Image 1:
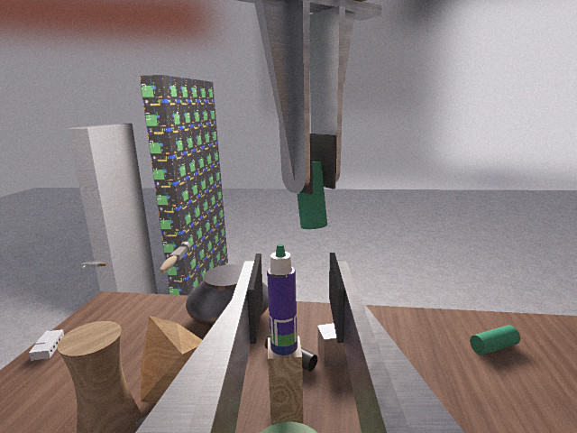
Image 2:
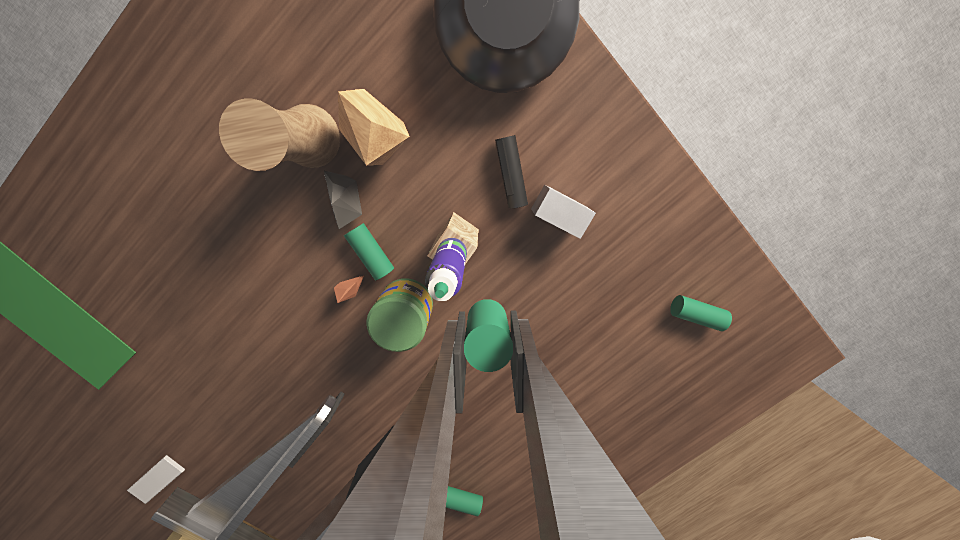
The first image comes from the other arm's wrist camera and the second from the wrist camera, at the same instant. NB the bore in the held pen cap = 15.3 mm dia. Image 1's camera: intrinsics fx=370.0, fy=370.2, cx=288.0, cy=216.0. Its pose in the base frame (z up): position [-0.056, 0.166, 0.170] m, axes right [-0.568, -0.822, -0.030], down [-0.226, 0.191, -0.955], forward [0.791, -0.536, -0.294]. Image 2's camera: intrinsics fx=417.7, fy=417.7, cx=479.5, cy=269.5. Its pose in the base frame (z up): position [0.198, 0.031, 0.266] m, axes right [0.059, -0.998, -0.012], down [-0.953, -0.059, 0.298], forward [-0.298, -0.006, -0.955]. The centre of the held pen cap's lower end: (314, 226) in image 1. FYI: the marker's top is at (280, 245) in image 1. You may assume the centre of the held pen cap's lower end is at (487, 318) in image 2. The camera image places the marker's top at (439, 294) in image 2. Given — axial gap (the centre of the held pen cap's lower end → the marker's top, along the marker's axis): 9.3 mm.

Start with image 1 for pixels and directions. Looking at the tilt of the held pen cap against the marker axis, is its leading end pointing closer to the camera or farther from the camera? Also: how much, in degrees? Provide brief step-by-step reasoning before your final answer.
If it were straight, the held pen cap would be seen about 71° from end-on
It's seen about 78° from end-on
Its back end leans 78 - 71 = 7° farther from the camera, so its leading end points closer to the camera
Answer: 7° closer

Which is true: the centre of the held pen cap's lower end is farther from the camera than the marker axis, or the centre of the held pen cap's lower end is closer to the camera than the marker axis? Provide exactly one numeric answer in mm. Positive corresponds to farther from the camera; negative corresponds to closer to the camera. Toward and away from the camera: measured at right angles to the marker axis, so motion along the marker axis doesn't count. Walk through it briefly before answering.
Image 1: leading end at (314, 226), marker at (280, 245)
Image 2: leading end at (487, 318), marker at (439, 294)
Let g be the gap along the axis, d the offset away from image 1's camera, and s the offset to the right in image 1
s ≈ 22.0 mm
In image 1 it looks 11.1 mm out along the axis: 0.93 g + 0.37 d - 0.02 s = 11.1
In image 2 it looks 4.5 mm out along the axis: 0.37 g - 0.86 d + 0.35 s = 4.5
Solving: g = 9.3 mm, d = 7.7 mm
Answer: +7.7

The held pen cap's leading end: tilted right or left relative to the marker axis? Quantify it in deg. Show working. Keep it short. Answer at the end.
Leading end at (314, 226)
20 mm back along its center line: (310, 195)
If it were straight, that would be at (313, 196)
The difference has a component of 2.9 px left
At about 1.58 px/mm, that's 2.9 / 1.58 = 1.8 mm
Its back end leans asin(1.8 / 20) = 5° that way, so its leading end points right
Answer: 5° right
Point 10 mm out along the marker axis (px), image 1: (279, 230)
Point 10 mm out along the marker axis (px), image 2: (437, 302)
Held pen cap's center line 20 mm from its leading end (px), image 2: (487, 331)
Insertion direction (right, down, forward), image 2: [0.01, -0.30, 0.95]
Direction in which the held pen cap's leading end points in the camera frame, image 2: [0.00, -0.15, 0.99]
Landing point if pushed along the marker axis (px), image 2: (486, 310)
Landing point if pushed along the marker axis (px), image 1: (314, 239)

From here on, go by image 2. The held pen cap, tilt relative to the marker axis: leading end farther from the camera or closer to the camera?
Farther
